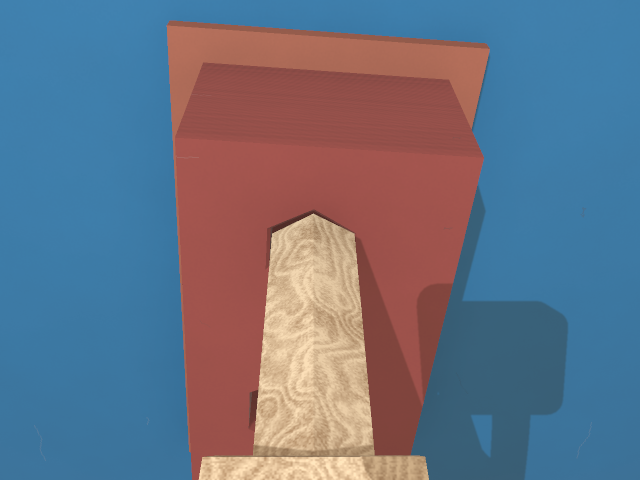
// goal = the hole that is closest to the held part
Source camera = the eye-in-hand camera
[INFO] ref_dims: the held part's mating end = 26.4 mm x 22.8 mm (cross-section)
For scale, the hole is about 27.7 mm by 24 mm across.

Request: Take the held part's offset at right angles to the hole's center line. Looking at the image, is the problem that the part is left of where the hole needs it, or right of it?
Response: It's right of it.
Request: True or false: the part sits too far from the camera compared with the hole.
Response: False
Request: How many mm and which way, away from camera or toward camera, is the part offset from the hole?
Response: 5.1 mm toward the camera.
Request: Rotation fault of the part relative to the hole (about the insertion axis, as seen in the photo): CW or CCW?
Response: CCW
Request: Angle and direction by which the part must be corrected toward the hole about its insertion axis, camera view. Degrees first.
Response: 4° clockwise
